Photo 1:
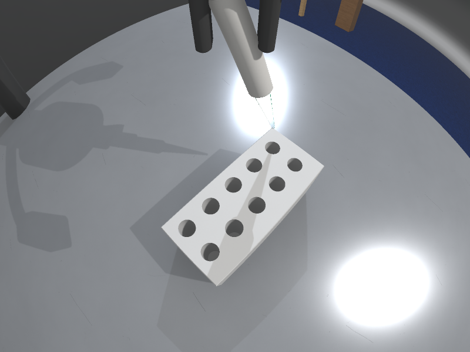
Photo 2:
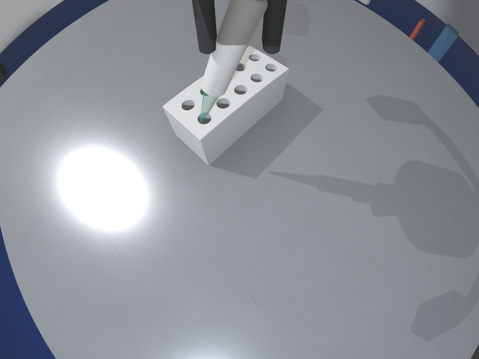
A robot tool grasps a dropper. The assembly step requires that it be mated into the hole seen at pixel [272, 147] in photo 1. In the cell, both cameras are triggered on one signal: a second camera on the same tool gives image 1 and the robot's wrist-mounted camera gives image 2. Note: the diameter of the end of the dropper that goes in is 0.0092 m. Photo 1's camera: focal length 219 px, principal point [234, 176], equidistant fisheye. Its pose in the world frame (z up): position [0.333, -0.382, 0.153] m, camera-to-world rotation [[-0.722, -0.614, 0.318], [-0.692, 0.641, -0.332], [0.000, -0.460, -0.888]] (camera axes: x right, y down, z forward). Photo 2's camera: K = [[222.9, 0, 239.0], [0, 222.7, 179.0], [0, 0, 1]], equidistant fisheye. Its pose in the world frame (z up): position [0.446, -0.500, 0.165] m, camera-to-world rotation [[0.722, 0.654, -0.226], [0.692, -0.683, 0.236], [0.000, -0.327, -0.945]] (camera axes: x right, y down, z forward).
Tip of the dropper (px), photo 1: [273, 127]
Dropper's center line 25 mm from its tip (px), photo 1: [264, 99]
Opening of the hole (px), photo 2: [204, 118]
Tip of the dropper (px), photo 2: [201, 121]
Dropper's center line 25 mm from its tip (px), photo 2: [210, 96]
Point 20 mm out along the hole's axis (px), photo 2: [200, 99]
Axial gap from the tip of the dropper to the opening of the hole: 9.1 mm
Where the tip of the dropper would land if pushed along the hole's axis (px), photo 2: [203, 129]
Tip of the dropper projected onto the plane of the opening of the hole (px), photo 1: [271, 136]
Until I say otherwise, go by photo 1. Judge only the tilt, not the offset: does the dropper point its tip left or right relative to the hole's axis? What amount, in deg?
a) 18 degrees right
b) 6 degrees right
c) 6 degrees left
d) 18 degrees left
a
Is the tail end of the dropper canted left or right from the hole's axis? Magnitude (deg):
18 degrees left
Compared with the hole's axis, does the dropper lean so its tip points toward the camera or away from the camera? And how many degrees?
6 degrees away
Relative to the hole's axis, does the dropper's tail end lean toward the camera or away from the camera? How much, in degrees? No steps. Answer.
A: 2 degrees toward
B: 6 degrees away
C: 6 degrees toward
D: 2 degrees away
C
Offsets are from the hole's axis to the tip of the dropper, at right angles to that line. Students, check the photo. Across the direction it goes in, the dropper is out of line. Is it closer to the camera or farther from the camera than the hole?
Farther
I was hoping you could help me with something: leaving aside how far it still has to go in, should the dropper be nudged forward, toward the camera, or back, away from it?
forward
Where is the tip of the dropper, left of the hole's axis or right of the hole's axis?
Left
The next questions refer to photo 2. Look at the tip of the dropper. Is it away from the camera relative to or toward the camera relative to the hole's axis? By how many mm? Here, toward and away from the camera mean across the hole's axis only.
8.3 mm toward
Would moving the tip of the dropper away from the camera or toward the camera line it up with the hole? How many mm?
8.3 mm away
